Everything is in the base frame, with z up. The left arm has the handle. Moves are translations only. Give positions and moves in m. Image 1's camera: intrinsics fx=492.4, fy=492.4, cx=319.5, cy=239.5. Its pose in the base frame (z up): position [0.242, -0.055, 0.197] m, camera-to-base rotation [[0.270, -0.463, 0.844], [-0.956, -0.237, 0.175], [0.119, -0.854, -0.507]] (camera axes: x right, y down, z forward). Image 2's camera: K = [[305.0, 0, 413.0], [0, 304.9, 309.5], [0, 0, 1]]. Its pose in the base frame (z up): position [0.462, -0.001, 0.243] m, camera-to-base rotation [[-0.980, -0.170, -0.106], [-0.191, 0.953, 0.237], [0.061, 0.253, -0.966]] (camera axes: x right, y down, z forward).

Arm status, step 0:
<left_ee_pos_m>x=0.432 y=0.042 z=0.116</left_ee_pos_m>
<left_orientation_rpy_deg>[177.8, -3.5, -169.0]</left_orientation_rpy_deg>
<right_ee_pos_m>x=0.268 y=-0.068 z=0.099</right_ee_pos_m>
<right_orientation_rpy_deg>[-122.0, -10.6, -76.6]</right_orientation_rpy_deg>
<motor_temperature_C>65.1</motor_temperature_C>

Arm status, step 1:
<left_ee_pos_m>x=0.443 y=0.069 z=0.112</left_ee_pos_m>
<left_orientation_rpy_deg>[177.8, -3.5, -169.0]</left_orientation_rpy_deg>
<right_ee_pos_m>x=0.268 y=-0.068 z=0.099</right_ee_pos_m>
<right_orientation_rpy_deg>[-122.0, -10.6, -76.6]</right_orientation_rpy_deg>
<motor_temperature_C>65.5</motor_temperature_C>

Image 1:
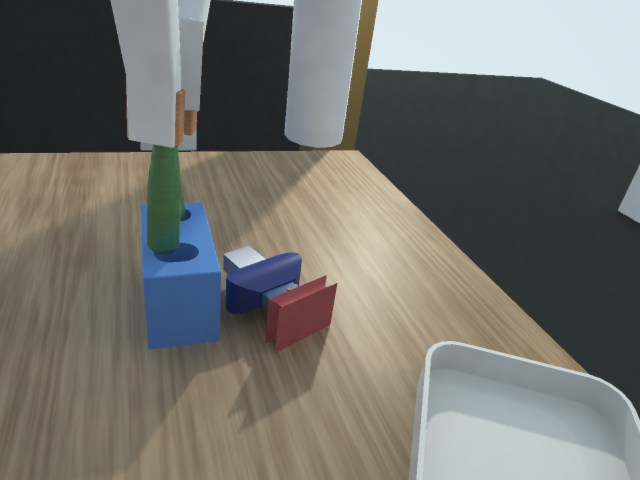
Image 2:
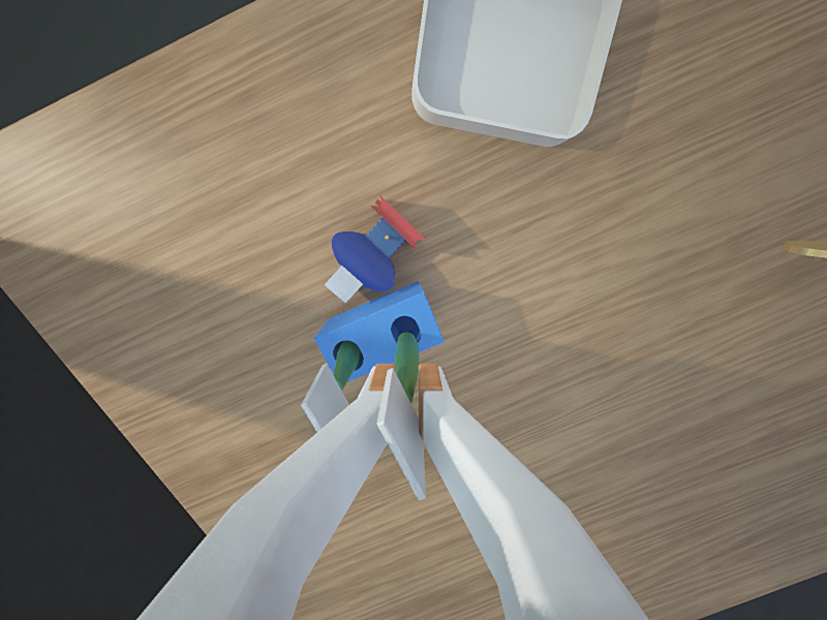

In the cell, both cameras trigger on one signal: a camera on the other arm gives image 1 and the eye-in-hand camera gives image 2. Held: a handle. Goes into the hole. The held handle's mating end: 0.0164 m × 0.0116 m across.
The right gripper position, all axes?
x=0.268 y=-0.068 z=0.099
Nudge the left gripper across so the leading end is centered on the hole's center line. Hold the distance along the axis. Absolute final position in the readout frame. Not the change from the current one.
x=0.446 y=0.063 z=0.112
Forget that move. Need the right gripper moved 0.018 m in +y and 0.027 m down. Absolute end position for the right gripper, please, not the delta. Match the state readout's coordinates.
x=0.268 y=-0.050 z=0.072
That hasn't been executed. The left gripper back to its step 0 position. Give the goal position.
x=0.432 y=0.042 z=0.116
